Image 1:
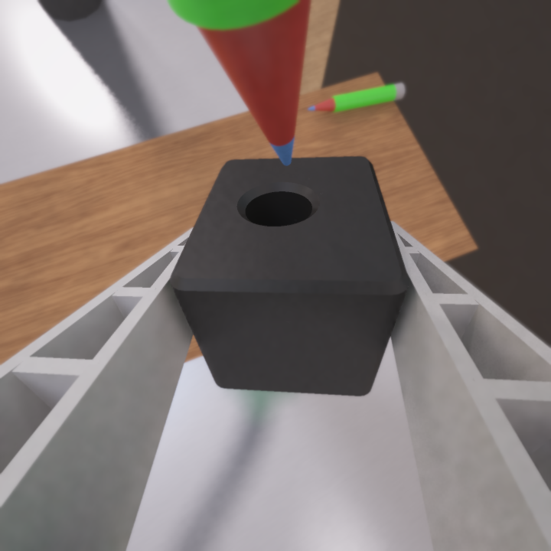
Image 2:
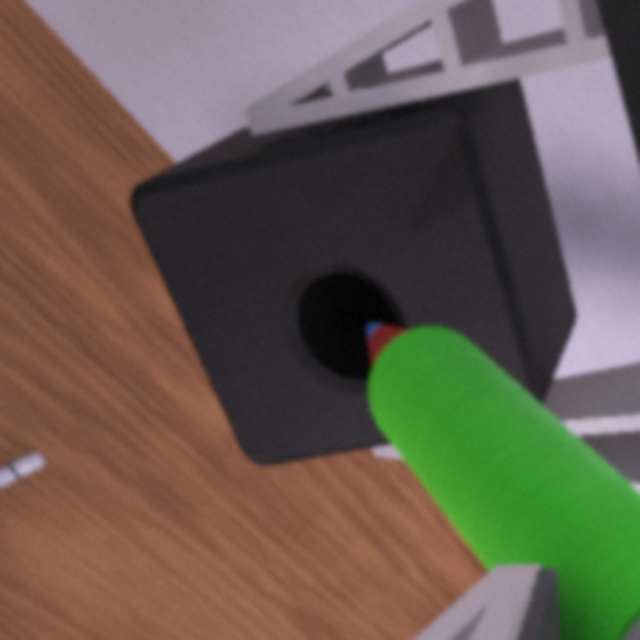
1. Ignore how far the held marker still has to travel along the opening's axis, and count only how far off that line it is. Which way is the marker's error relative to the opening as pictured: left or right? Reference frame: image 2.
Right
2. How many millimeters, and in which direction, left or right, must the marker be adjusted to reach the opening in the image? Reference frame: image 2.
9.4 mm, left
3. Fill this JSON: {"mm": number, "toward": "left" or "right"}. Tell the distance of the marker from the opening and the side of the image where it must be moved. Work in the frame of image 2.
{"mm": 9.4, "toward": "left"}
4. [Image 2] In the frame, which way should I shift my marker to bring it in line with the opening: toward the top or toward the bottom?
bottom
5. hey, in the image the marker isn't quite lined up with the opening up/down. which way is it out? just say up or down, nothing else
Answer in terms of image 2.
up
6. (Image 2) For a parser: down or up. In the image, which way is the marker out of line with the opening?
up
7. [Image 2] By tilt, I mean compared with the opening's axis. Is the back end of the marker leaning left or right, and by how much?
Right, 30°
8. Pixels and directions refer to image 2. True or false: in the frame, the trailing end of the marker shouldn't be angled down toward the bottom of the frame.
False
